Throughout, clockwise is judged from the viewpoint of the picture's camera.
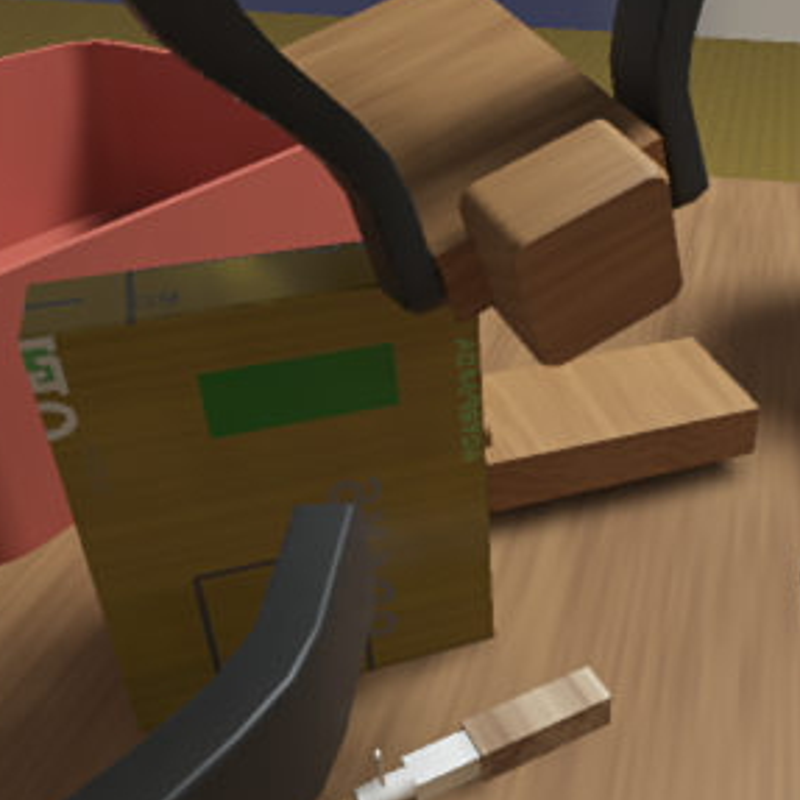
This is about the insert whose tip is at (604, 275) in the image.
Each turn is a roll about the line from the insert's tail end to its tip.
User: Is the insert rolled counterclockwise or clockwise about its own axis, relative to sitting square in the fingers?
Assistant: counterclockwise
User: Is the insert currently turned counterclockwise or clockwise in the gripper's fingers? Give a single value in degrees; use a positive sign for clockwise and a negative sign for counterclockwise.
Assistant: -7.1
